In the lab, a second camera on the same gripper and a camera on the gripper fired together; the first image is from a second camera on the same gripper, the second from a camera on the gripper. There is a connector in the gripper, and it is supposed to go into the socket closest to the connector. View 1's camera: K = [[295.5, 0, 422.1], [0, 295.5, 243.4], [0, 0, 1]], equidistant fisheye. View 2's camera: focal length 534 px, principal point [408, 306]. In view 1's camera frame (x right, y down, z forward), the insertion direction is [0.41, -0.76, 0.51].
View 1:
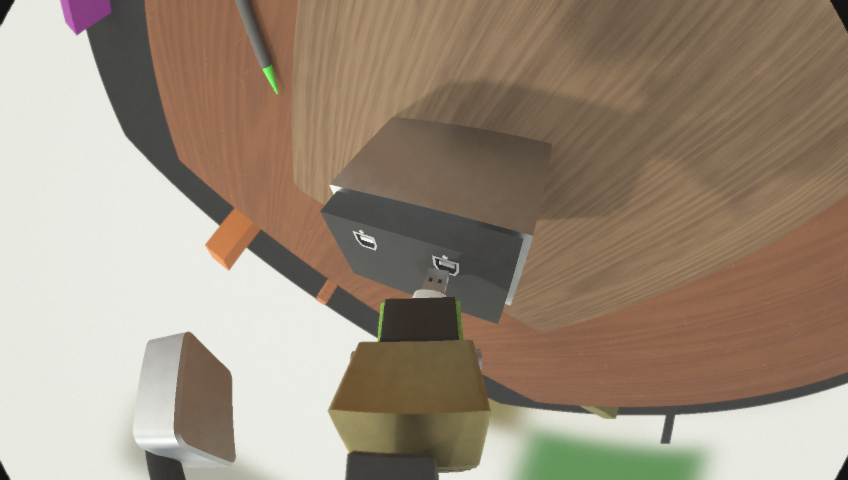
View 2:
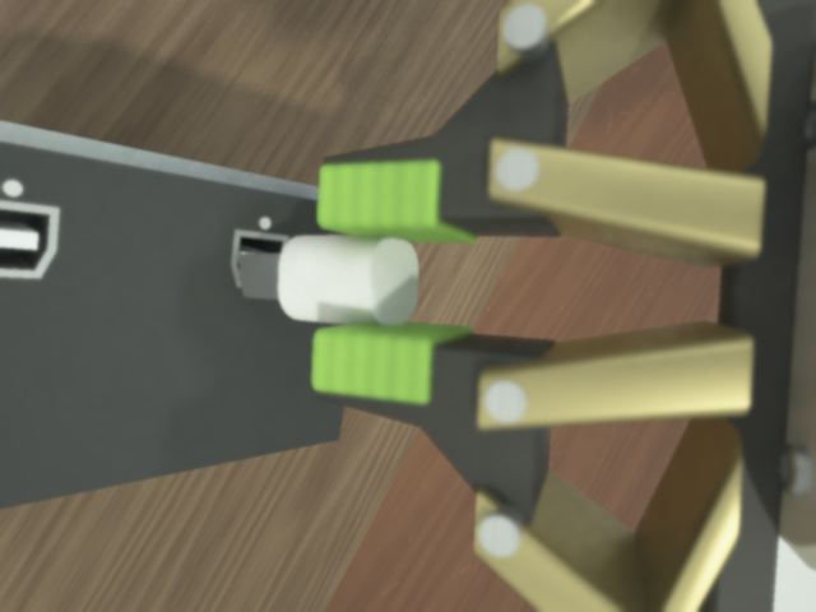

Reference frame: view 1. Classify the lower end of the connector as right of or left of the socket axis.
Left

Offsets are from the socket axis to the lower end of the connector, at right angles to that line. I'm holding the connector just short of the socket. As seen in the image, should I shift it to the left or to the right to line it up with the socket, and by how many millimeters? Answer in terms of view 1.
To the right, 1.2 mm

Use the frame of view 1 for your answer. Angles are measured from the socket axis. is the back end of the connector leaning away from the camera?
no

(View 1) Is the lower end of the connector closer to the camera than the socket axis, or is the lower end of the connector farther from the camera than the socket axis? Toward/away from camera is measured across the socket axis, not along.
Farther

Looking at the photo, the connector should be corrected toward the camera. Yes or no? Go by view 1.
Yes

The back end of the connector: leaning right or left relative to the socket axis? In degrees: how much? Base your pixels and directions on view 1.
Right, 8°

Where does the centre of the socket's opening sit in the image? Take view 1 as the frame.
[446, 266]

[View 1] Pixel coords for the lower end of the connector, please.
[438, 275]

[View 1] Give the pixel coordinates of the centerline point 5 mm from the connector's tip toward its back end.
[435, 285]

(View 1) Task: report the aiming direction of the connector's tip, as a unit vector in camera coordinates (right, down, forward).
[0.25, -0.68, 0.69]

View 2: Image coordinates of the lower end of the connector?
[257, 276]

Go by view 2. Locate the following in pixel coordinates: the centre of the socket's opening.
[259, 260]

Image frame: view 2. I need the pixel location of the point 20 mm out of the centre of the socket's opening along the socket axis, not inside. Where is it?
[323, 282]

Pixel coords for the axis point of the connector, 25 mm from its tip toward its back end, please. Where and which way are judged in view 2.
[369, 280]

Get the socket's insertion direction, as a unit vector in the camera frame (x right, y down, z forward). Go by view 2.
[-0.69, -0.23, 0.69]

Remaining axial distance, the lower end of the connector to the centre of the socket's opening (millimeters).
3.2 mm

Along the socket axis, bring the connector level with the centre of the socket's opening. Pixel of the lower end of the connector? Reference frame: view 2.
[248, 272]

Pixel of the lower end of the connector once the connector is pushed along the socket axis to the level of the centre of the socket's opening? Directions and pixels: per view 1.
[441, 268]

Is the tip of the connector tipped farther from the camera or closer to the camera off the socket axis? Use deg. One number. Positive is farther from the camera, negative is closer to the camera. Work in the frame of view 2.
-8

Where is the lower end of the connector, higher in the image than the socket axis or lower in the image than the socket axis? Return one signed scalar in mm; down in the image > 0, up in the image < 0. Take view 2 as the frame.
+2.8
